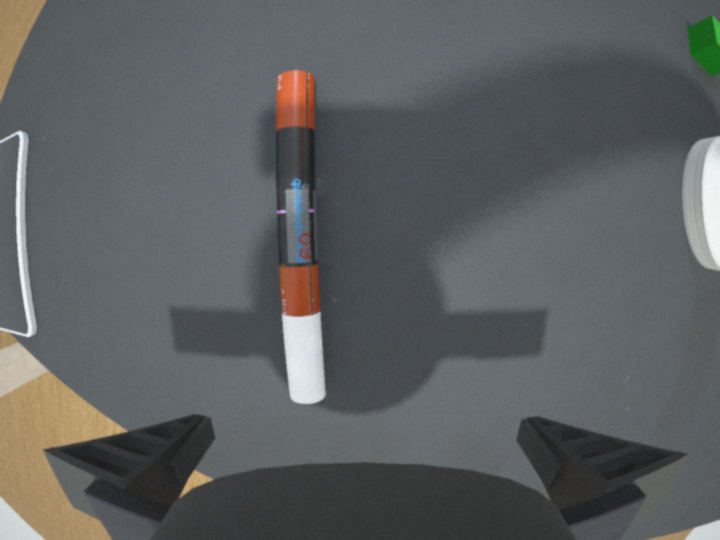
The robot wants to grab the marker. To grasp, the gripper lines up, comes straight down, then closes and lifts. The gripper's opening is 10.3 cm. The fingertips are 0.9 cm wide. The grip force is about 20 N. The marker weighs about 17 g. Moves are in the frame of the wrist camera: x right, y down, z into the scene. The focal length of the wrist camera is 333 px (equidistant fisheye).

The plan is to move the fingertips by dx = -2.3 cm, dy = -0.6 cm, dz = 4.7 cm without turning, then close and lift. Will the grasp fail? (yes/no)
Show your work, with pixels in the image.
Open fingertips: (209, 369) and (427, 377)
Their height above the table: 0.7 cm
Way in: clear.
The fingers overlap it by 0.9 cm from their tips.
Width at the pads: 1.6 cm
Once gripped, the pads press on it head-on.
Weight: about 17 g
Center of mass: (297, 241), 6.0 cm horizontally from the middle of where it's gripped
The pads can hold that.
Answer: no
